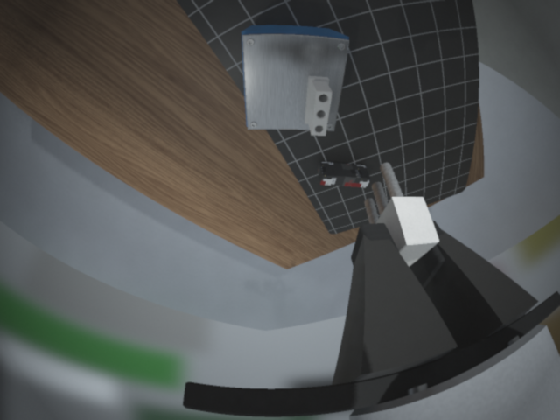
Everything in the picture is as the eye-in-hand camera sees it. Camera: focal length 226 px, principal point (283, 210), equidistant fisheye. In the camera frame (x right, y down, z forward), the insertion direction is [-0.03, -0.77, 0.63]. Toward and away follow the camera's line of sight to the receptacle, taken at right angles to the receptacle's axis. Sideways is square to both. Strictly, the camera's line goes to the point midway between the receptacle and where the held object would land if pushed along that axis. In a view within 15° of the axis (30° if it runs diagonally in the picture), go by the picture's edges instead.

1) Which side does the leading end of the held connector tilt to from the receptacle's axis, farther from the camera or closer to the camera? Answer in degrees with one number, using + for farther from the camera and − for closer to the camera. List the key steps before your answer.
If it were straight, the held connector would be seen about 49° from end-on
It's seen about 54° from end-on
Its tail end leans 54 - 49 = 5° farther from the camera, so its leading end points closer to the camera
Answer: -5
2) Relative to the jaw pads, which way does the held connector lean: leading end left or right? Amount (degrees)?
Right, 1°
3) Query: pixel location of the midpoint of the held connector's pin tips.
(376, 185)
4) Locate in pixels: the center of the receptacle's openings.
(321, 114)
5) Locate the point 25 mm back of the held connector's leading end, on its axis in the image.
(391, 234)
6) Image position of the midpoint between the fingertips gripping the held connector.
(394, 239)
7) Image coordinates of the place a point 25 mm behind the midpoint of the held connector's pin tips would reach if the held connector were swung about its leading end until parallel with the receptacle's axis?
(394, 231)
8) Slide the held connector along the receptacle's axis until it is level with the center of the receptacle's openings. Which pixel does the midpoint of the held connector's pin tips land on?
(342, 112)
